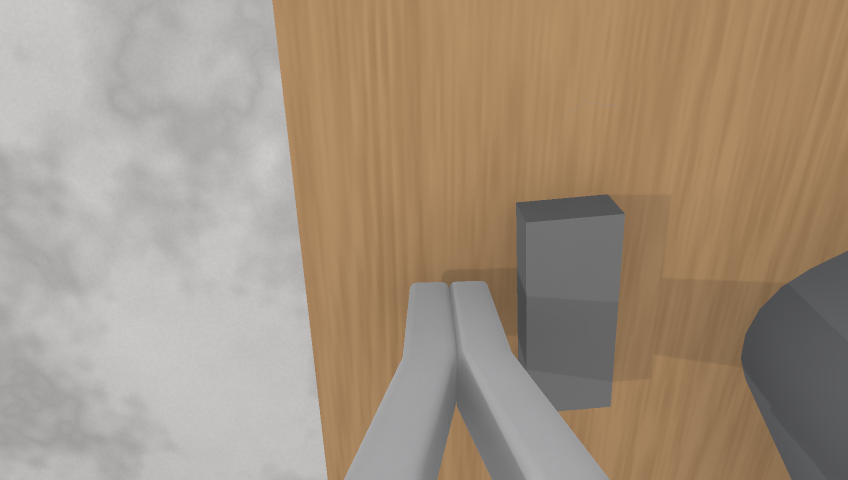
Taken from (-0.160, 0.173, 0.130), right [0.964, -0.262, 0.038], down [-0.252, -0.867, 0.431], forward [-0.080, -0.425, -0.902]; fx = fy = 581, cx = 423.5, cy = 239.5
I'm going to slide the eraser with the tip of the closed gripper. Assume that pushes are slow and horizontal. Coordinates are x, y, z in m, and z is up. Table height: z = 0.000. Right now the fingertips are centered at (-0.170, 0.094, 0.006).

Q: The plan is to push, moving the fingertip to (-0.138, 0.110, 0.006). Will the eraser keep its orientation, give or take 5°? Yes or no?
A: No
